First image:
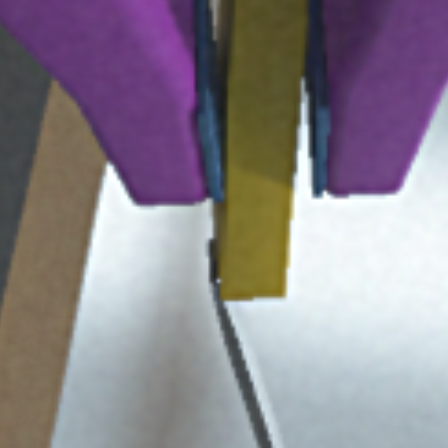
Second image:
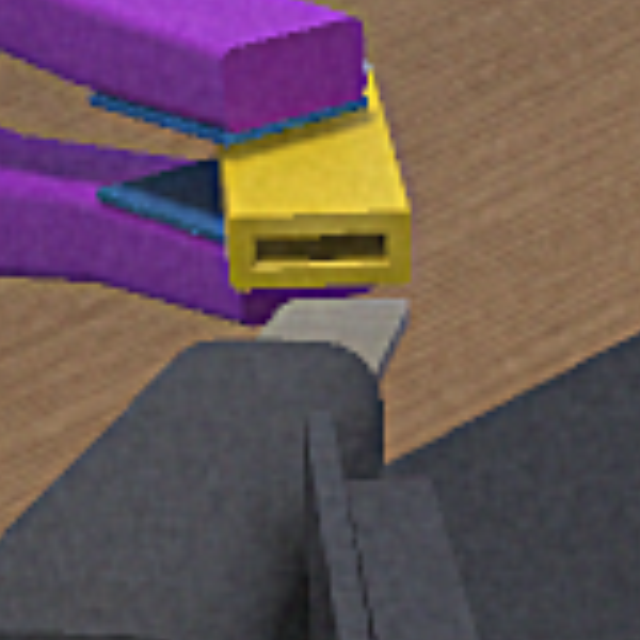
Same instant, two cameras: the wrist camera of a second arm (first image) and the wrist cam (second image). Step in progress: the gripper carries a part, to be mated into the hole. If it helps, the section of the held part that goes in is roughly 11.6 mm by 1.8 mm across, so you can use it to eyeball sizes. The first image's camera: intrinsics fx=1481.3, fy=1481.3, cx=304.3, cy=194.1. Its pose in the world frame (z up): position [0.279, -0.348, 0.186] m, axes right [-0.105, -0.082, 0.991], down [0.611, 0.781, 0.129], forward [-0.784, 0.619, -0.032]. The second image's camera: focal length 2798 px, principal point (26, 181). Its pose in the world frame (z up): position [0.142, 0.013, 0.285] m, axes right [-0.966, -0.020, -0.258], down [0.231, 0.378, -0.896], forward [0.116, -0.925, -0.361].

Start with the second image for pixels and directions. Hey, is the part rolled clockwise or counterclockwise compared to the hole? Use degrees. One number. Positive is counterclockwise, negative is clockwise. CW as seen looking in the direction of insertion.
0
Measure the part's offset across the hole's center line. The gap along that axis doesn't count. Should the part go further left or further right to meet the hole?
left
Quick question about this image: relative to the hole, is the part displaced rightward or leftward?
It's displaced rightward.
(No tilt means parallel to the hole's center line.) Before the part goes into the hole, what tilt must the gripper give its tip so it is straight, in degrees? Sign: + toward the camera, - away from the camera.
+18°
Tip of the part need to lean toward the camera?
Yes
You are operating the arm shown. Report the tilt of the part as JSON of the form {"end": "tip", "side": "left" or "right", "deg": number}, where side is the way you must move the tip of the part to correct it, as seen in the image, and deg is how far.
{"end": "tip", "side": "left", "deg": 7}
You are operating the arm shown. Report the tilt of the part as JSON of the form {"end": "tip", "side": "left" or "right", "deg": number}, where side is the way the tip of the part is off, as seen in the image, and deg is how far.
{"end": "tip", "side": "right", "deg": 7}
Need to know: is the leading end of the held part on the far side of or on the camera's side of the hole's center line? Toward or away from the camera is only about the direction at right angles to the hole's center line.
Far side
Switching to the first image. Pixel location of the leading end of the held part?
(212, 261)
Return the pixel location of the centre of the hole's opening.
(247, 249)
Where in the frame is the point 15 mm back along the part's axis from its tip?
(243, 359)
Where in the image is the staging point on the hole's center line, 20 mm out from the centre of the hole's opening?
(241, 370)
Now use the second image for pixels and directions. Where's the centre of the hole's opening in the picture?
(320, 250)
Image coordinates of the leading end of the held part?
(352, 303)
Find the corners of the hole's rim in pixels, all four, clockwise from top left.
(255, 239), (386, 234), (386, 261), (255, 265)
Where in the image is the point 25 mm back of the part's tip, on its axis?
(327, 341)
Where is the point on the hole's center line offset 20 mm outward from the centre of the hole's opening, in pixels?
(337, 336)
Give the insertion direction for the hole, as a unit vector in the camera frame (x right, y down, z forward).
[0.02, -0.36, 0.93]
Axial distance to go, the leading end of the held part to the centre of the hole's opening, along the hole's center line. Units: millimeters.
4 mm
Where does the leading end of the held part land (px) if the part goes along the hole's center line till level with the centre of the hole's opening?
(349, 286)
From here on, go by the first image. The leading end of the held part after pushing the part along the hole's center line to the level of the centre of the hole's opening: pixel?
(213, 235)
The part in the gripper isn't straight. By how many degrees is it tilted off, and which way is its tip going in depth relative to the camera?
8°, tip away from the camera
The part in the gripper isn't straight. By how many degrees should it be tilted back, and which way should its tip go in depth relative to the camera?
8°, tip toward the camera
